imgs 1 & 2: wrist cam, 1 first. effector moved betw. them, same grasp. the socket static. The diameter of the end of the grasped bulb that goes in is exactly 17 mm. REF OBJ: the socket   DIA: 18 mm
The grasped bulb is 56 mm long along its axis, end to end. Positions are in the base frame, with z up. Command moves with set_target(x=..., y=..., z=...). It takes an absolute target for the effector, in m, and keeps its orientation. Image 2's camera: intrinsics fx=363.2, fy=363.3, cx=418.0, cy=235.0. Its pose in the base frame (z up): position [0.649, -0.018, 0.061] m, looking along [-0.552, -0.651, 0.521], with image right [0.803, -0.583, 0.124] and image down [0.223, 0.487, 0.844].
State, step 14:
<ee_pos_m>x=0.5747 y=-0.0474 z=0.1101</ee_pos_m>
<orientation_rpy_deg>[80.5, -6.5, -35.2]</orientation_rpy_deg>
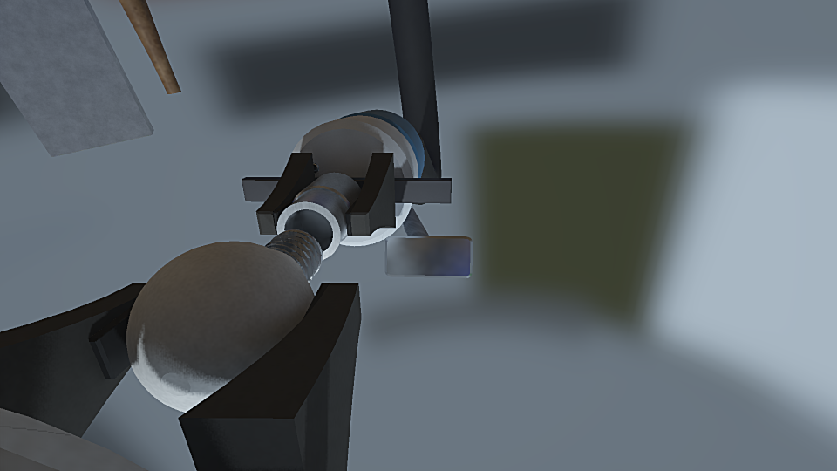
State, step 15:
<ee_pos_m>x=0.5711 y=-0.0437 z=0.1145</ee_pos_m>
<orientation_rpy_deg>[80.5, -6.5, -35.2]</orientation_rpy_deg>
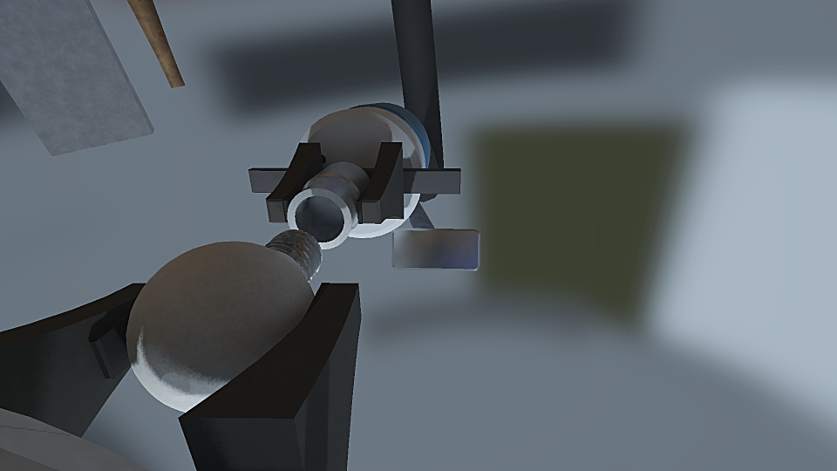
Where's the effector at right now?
x=0.5711 y=-0.0437 z=0.1145

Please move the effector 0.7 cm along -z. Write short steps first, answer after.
Now at x=0.5711 y=-0.0437 z=0.1145
Move by x=0.0000 y=0.0000 z=-0.0070
x: 0.5711 + 0.0000 = 0.5711
y: -0.0437 + 0.0000 = -0.0437
z: 0.1145 - 0.0070 = 0.1075
So: set_target(x=0.5711, y=-0.0437, z=0.1075)

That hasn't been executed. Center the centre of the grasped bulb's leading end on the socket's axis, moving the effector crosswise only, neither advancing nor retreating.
set_target(x=0.5727, y=-0.0459, z=0.1104)

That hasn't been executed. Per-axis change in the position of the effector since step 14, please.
x=-0.0036 y=0.0037 z=0.0044

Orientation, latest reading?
[80.5, -6.5, -35.2]
